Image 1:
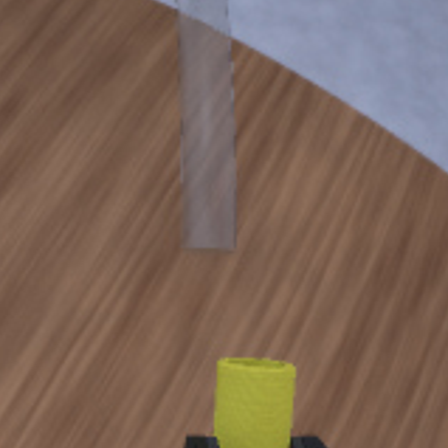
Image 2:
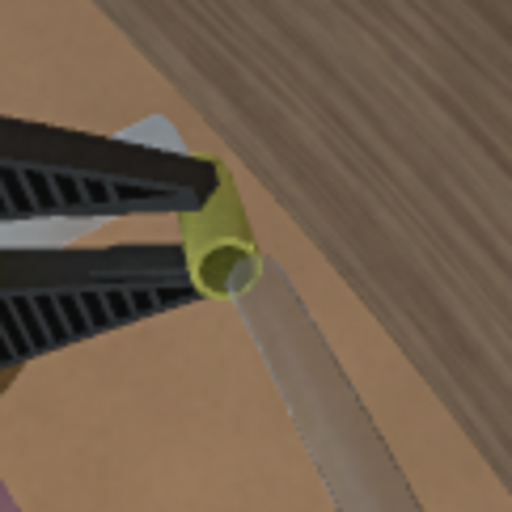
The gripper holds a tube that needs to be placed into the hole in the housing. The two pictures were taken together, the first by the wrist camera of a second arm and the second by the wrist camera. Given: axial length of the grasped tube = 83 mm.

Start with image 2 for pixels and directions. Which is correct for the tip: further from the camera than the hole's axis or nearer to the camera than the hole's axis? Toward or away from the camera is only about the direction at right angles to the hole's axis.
Nearer
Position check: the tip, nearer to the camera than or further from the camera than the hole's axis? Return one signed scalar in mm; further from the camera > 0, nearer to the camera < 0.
-8.7
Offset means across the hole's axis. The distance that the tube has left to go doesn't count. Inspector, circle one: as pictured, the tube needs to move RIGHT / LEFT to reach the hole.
Left
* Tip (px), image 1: [209, 251]
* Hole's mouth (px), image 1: [256, 363]
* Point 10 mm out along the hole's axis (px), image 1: [259, 308]
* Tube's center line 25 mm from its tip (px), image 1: [207, 124]
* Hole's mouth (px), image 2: [226, 270]
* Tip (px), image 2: [254, 278]
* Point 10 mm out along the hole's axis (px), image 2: [234, 295]
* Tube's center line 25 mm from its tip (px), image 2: [296, 354]
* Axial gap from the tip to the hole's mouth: 20.0 mm
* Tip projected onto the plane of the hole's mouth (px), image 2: [237, 227]
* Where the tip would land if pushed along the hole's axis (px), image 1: [205, 358]
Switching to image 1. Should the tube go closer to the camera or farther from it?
Closer
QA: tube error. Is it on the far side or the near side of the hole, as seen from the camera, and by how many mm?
Far side, 1.8 mm
